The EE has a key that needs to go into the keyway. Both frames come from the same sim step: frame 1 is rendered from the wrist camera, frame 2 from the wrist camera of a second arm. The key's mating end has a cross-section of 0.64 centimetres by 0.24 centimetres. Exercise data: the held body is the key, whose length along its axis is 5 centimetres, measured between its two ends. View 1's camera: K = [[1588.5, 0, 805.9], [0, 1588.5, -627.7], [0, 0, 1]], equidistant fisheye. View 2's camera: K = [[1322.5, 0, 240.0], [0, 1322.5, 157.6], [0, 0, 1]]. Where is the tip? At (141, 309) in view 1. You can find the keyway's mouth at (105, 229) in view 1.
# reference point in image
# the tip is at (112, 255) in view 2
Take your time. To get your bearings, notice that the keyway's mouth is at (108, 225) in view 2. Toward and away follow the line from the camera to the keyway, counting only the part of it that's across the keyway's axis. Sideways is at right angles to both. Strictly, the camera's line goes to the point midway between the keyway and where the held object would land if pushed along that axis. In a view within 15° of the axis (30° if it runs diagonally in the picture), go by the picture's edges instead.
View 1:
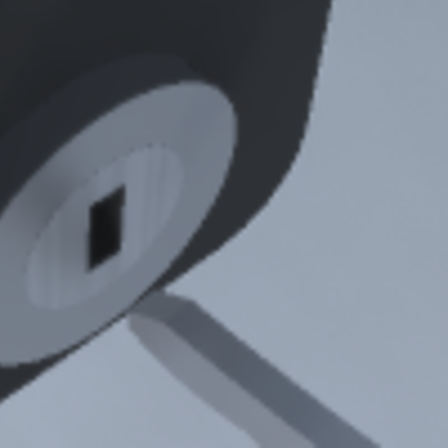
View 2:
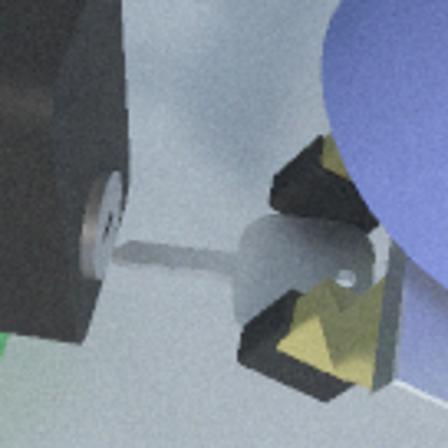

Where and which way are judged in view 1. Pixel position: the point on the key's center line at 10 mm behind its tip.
(269, 414)

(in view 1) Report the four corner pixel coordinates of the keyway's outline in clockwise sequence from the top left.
(88, 205), (125, 182), (120, 250), (86, 273)

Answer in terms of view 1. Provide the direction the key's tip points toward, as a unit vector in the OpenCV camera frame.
[-0.85, -0.37, 0.37]

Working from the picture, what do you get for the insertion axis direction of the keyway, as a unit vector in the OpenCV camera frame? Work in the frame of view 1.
[-0.84, -0.41, 0.35]

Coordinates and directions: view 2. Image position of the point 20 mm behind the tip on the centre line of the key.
(216, 268)

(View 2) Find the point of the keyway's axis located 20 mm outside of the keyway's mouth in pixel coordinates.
(209, 241)

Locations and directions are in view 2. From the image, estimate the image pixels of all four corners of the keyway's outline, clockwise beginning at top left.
(112, 207), (112, 216), (104, 243), (103, 234)

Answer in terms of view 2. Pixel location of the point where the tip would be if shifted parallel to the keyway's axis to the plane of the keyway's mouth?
(100, 253)

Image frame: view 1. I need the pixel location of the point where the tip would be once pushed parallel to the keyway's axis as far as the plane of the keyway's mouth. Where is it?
(113, 282)

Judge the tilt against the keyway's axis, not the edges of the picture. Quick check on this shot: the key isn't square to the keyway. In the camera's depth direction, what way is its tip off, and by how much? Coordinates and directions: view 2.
Toward the camera, 2°

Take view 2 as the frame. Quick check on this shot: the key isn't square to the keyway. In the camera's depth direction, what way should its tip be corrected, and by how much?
Away from the camera, 2°

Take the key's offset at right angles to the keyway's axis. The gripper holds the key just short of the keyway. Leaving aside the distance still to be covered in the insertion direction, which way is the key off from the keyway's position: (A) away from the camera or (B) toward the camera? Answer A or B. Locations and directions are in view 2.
B

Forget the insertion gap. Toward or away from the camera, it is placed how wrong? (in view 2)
Too much toward the camera

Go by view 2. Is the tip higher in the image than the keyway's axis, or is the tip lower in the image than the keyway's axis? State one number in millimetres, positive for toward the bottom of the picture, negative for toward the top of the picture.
+5.7
